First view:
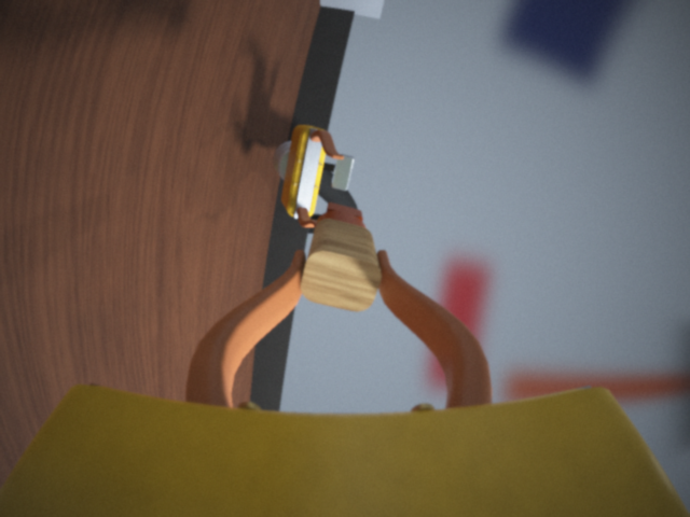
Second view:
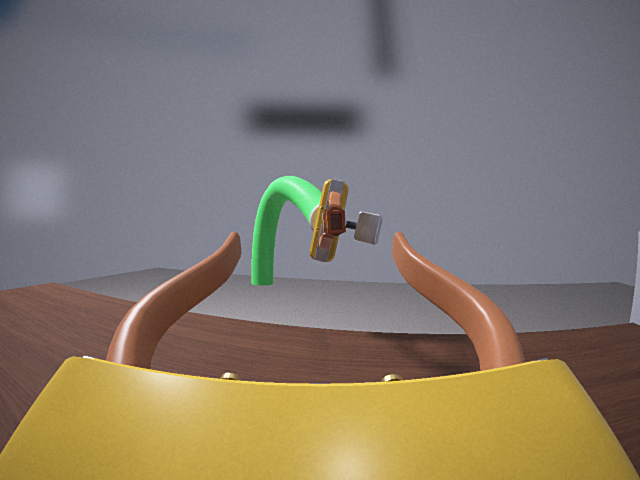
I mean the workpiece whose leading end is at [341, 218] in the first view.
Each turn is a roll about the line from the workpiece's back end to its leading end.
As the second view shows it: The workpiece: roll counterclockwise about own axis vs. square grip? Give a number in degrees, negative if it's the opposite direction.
15
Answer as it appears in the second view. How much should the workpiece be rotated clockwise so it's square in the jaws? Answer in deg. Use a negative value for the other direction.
15
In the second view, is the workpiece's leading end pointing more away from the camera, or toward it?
toward
